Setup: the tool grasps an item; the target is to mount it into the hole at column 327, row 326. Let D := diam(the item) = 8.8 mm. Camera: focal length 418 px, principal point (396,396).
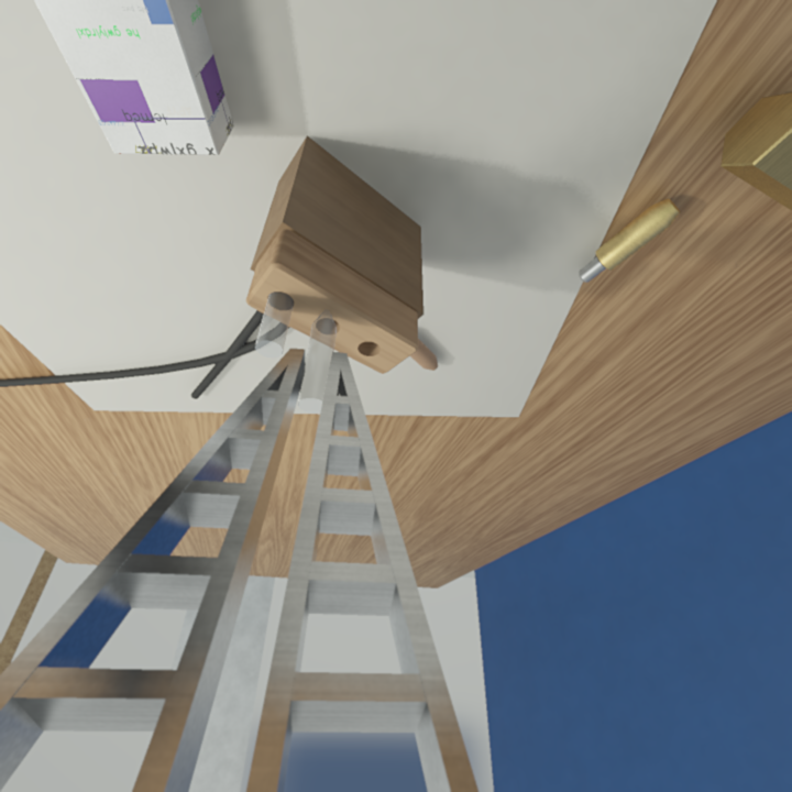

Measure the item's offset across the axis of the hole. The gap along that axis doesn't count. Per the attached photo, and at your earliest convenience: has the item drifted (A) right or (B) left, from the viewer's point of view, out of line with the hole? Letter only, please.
B
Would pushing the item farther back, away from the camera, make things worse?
No
